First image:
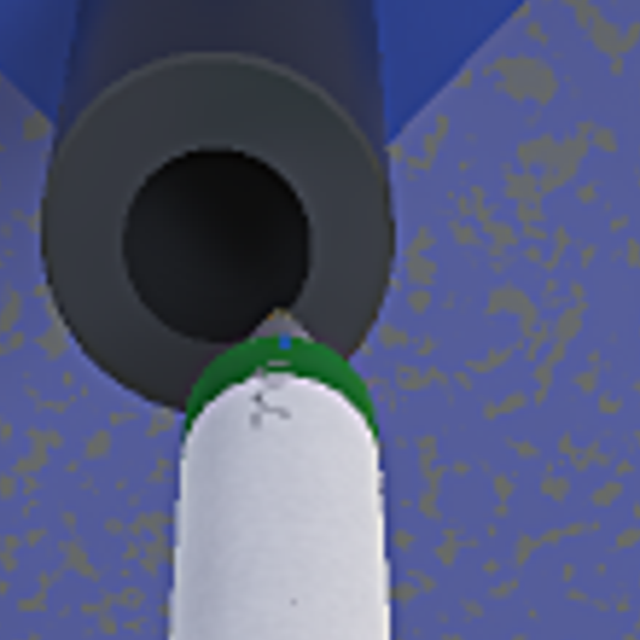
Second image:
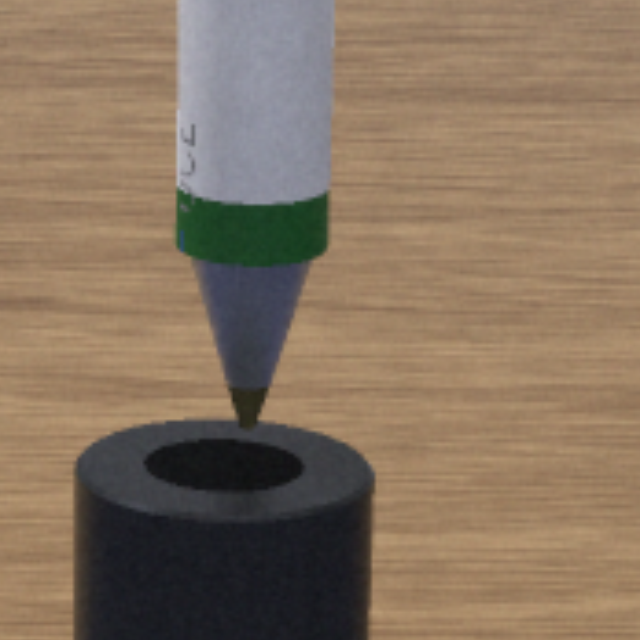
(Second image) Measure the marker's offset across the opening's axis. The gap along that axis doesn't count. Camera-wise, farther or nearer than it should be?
Farther
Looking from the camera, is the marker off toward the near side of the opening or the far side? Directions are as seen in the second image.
Far side
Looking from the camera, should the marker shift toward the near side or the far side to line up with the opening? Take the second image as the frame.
Near side
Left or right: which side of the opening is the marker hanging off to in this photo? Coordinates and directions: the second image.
right
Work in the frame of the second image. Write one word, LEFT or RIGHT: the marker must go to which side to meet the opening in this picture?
LEFT
